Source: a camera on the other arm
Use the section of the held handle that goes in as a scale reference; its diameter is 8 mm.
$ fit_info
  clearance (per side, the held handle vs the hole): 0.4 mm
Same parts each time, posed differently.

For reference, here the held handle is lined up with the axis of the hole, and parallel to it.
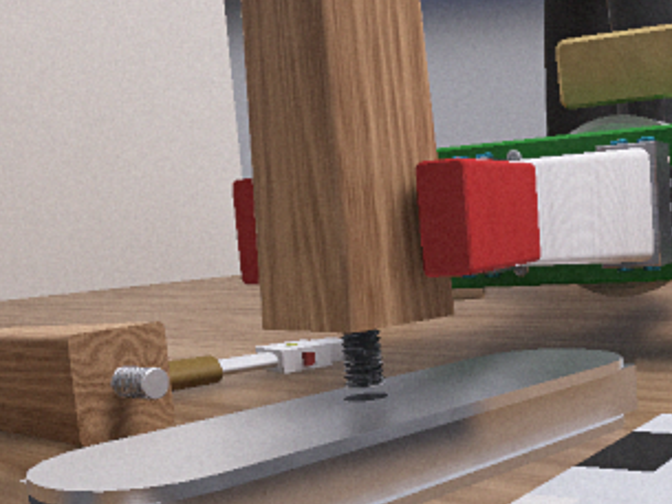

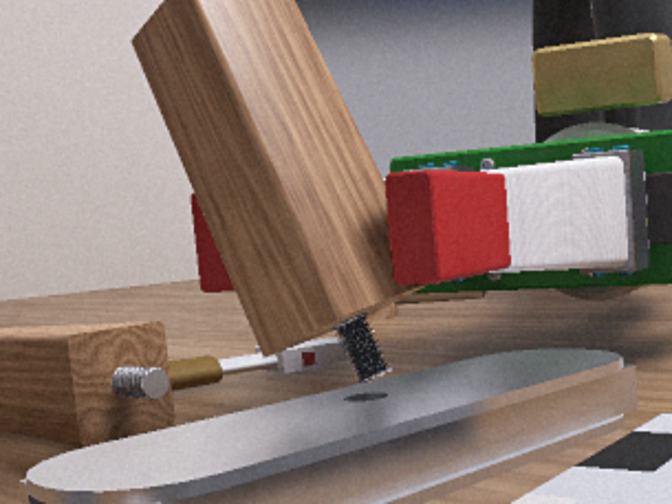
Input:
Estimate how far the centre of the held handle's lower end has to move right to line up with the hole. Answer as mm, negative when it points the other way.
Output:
-2.2
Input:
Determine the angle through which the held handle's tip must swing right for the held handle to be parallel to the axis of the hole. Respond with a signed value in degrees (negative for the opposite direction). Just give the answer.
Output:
-19
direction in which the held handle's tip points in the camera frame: [0.41, 0.91, 0.03]
